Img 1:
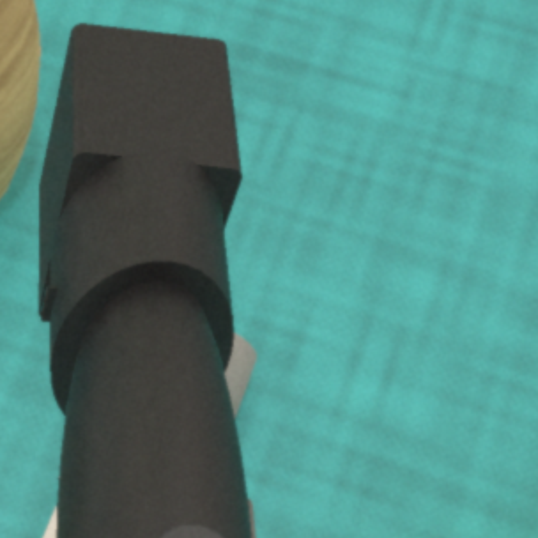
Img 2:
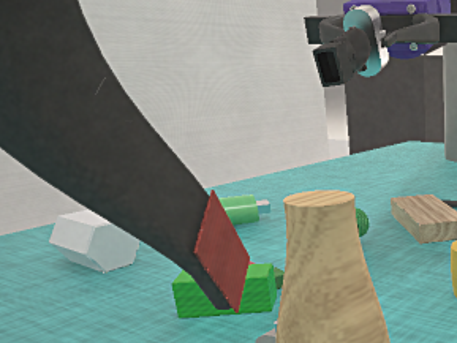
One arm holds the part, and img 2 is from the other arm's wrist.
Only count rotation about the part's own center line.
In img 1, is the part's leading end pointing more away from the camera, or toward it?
away

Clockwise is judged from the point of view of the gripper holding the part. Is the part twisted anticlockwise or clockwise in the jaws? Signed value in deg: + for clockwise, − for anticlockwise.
7.5

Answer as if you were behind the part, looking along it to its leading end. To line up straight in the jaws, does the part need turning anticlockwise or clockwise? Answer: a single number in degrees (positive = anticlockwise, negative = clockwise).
7.5
